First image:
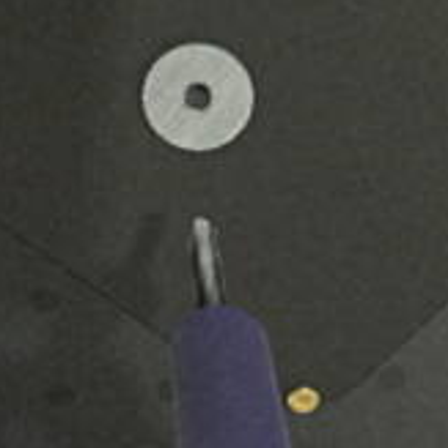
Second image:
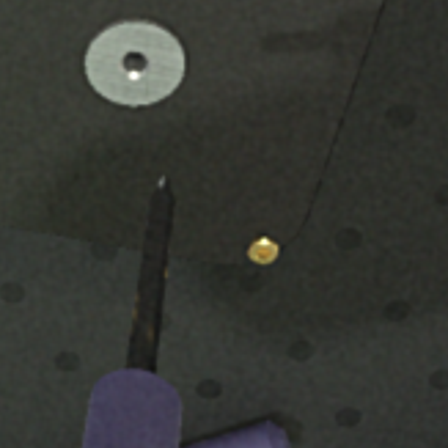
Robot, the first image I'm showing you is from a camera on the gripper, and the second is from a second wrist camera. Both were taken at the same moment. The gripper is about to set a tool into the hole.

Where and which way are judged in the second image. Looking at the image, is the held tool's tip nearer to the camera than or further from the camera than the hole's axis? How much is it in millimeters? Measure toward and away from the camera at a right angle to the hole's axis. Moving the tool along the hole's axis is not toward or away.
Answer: nearer, 1.5 mm
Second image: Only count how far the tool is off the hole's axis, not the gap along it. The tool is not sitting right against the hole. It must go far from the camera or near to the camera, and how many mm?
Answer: Far from the camera, by 1.5 mm.
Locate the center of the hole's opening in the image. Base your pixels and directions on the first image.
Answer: (198, 98)
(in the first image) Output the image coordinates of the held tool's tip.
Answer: (199, 219)
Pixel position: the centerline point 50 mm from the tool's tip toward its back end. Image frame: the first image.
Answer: (231, 436)
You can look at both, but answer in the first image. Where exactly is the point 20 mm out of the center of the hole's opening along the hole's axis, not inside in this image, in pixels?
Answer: (198, 168)
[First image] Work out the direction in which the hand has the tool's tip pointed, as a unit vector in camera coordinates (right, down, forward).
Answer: [-0.08, -0.54, 0.84]
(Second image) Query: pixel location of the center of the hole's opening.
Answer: (135, 64)
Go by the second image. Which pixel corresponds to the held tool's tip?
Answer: (165, 176)
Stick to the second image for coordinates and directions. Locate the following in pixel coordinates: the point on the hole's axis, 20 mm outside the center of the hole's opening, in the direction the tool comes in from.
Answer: (139, 156)
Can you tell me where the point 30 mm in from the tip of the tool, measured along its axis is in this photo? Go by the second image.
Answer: (140, 372)
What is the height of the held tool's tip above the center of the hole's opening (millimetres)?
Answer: 25.7 mm
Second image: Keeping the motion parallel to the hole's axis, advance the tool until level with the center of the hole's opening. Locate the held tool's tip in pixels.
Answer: (156, 54)
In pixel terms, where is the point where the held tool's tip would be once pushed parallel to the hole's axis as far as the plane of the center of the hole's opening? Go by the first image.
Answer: (198, 124)
